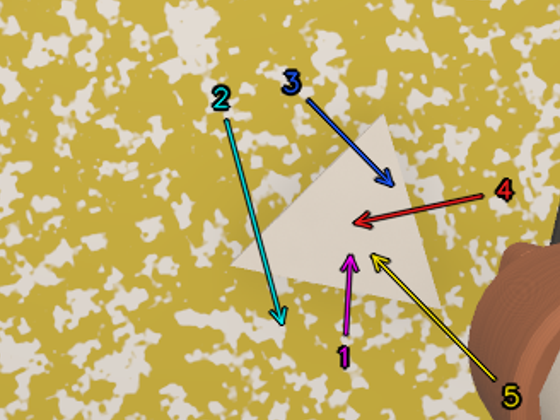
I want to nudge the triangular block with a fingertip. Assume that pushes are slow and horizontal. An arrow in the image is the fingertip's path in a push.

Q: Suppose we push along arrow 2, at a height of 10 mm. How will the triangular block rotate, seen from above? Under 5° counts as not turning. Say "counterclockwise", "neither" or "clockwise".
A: counterclockwise

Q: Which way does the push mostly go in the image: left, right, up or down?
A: down
